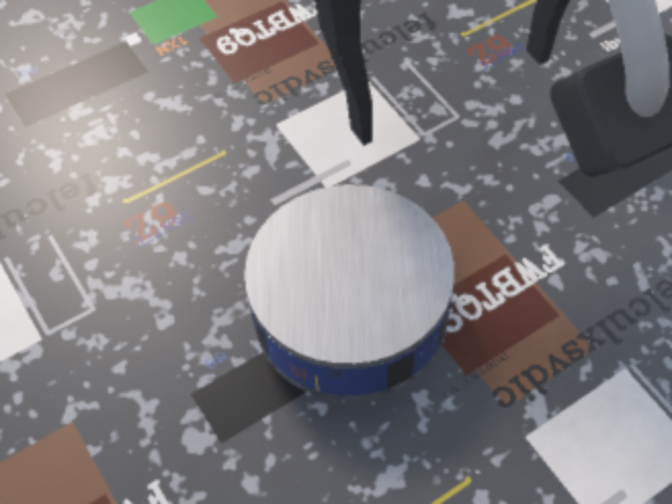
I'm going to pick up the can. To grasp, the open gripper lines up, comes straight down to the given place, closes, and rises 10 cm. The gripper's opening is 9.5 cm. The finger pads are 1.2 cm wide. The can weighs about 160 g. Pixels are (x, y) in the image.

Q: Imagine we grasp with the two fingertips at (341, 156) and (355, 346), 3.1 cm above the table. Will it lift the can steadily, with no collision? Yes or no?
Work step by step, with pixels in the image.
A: Way in: a finger hits the can at (370, 341).
Answer: No
